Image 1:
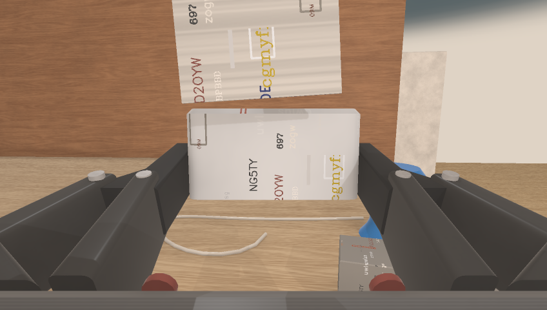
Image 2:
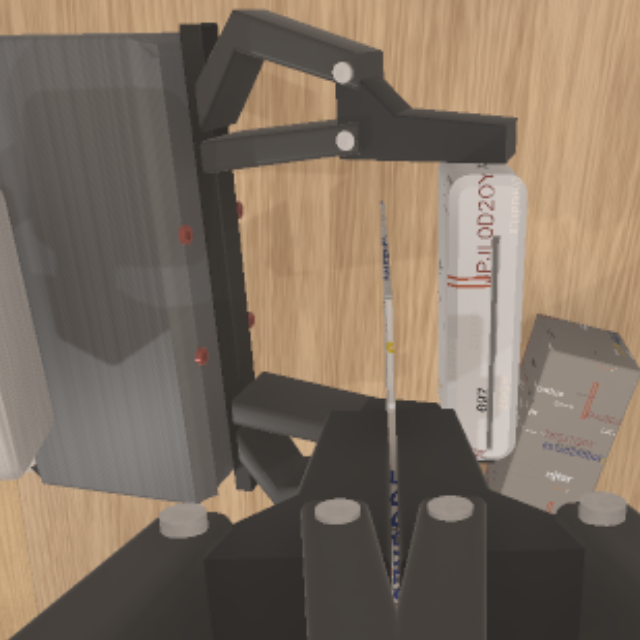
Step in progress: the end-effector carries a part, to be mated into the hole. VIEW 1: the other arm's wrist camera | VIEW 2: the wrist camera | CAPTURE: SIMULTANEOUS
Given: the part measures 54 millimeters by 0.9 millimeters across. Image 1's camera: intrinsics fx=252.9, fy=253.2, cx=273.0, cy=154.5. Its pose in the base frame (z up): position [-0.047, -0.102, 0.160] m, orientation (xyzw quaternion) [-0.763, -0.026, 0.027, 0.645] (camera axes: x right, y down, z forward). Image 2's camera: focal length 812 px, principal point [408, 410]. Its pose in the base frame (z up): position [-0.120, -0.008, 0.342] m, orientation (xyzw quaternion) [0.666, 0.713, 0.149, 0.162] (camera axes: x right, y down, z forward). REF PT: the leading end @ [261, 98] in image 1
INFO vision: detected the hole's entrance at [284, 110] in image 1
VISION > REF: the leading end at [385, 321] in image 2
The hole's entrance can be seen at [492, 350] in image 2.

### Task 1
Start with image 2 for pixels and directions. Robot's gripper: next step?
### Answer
Tilt the part's tail end 3 degrees away from the camera, pivoting on its leading end. Shift the part 23 mm right and 13 mm away from the camera. Then guide it straight in.
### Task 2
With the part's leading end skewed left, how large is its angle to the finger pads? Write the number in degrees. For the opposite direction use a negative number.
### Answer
1
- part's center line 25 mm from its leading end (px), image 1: [256, 21]
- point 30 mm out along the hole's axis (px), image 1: [284, 38]
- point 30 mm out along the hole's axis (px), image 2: [511, 403]
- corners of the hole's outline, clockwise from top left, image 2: [493, 241], [498, 241], [491, 446], [486, 446]
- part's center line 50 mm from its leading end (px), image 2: [389, 399]
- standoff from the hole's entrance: 2 mm
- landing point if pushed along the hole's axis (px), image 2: [385, 318]
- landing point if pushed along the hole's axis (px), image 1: [261, 104]
